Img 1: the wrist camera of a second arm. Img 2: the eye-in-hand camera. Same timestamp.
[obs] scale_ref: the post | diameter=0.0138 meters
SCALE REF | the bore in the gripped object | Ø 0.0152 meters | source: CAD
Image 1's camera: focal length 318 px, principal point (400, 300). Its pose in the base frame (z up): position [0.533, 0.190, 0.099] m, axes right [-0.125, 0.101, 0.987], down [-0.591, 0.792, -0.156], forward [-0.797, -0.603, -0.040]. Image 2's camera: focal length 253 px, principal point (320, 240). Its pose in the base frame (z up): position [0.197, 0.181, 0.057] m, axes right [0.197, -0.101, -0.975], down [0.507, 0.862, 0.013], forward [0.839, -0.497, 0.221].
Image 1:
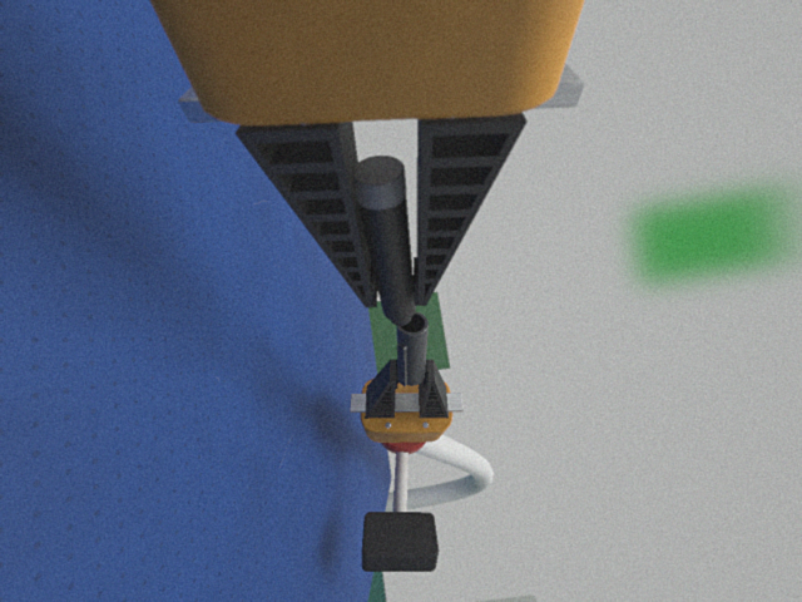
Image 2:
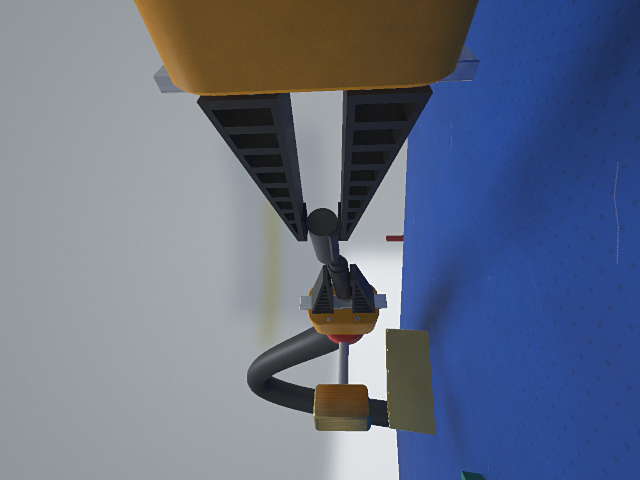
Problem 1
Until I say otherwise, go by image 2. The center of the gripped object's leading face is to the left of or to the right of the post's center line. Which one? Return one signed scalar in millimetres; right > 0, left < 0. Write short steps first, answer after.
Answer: Leading end at (327, 253), post at (335, 257)
Gap along the axis ≈ 5.0 mm
Pushed straight on, it lands at (328, 255)
Its miss has a component of 6.8 px left
Scale that way ≈ 1.22 px/mm
Offset = 6.8 / 1.22 = 5.6 mm
Answer: -5.6

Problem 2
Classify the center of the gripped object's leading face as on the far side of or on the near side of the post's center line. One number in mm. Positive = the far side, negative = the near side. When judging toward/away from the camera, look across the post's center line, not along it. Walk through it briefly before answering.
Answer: Image 2: leading end at (327, 253), post at (335, 257)
Image 1: leading end at (412, 322), post at (401, 321)
Let g be the gap along the axis, d the offset away from image 2's camera, and s the offset to the right in image 2
s ≈ -5.6 mm
In image 2 it looks 5.1 mm out along the axis: 0.46 g + 0.89 d + 0.03 s = 5.1
In image 1 it looks 1.7 mm out along the axis: 0.55 g - 0.79 d - 0.27 s = 1.7
Solving: g = 5.1 mm, d = 3.3 mm
Answer: 3.3

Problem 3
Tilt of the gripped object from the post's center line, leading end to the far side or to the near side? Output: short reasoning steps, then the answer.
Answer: If it were straight, the gripped object would be seen about 29° from end-on
It's seen about 20° from end-on
Its rear end leans 29 - 20 = 9° to the near side, so its leading end points to the far side
Answer: Far side

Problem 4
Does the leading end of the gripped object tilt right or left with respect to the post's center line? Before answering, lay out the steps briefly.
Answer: Leading end at (327, 253)
50 mm back along its center line: (322, 226)
If it were straight, that would be at (317, 217)
The difference has a component of 3.1 px right
At about 1.58 px/mm, that's 3.1 / 1.58 = 2.0 mm
Its rear end leans asin(2.0 / 50) = 2° that way, so its leading end points left
Answer: Left
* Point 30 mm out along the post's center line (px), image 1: (405, 346)
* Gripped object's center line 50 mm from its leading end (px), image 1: (411, 369)
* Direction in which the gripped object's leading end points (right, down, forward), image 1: [-0.02, -0.70, -0.71]
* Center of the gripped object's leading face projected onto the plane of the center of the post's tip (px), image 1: (411, 318)
